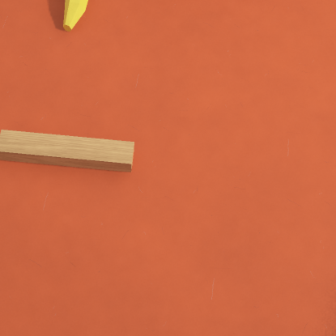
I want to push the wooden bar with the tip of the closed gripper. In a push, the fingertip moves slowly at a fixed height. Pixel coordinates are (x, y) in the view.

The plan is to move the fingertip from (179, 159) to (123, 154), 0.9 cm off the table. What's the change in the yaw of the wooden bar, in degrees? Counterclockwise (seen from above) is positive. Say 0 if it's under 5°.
0

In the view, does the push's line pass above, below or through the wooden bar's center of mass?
Through it

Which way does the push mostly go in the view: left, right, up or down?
left
